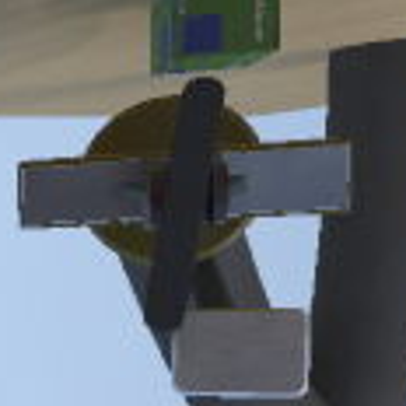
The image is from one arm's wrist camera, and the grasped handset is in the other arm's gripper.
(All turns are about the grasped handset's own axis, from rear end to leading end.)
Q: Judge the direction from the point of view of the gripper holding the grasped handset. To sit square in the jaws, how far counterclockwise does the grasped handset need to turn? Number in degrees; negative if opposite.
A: -9

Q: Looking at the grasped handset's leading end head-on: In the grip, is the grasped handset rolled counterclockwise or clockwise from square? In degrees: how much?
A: Clockwise, 9°
